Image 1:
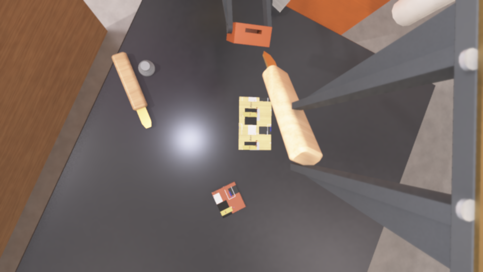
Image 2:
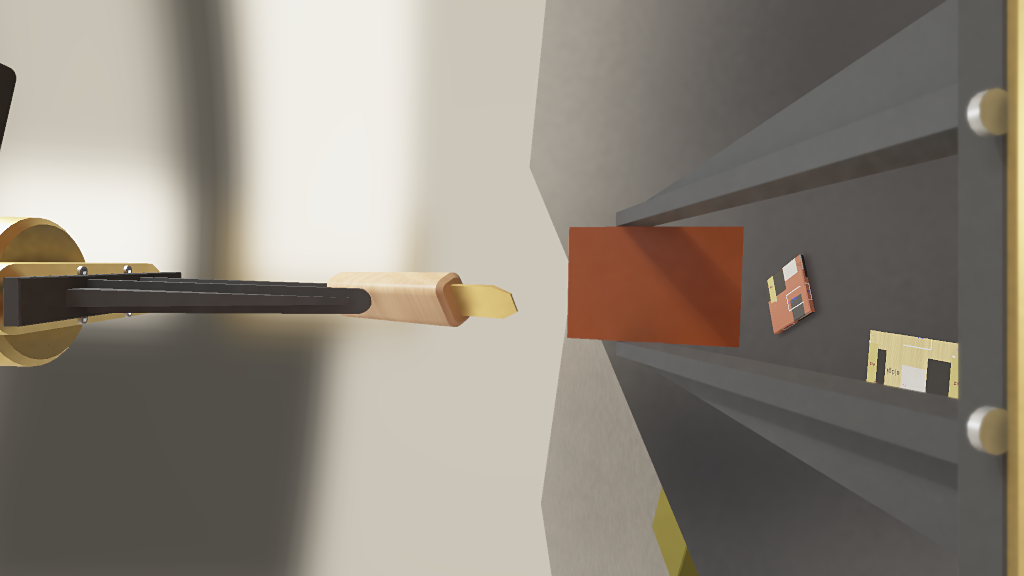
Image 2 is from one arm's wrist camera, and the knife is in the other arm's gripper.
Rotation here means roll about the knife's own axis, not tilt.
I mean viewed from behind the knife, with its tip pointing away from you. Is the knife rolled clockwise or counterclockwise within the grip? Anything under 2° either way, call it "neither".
clockwise
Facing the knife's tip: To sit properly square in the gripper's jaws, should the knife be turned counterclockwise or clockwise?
clockwise
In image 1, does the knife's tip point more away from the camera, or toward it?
away
